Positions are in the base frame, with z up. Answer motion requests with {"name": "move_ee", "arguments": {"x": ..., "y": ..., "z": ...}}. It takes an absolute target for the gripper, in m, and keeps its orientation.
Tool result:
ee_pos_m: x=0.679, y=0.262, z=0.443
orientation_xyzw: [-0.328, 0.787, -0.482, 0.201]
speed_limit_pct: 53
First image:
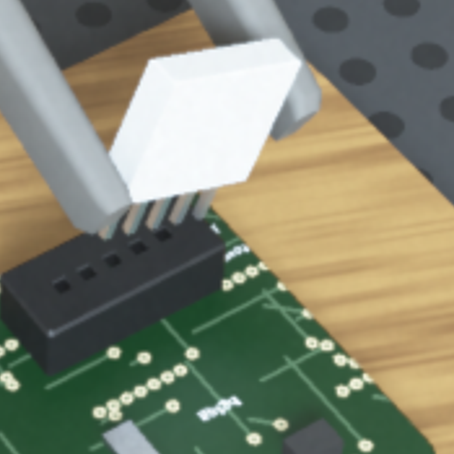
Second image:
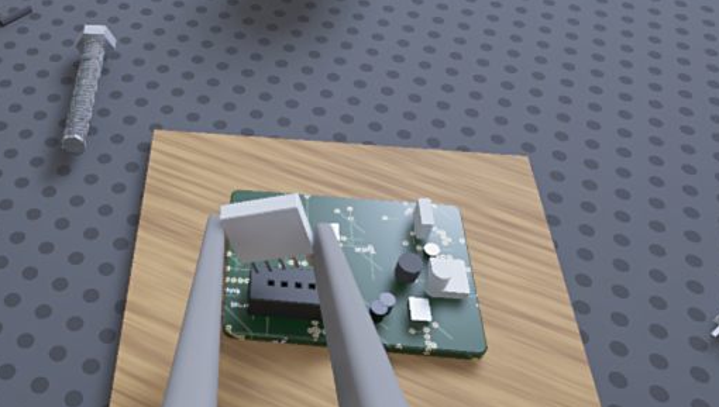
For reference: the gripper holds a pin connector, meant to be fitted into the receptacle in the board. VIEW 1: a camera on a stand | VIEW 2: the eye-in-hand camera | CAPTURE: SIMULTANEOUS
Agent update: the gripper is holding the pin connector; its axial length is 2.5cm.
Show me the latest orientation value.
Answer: [-0.328, 0.787, -0.482, 0.201]
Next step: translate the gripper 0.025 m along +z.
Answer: {"name": "move_ee", "arguments": {"x": 0.679, "y": 0.262, "z": 0.468}}
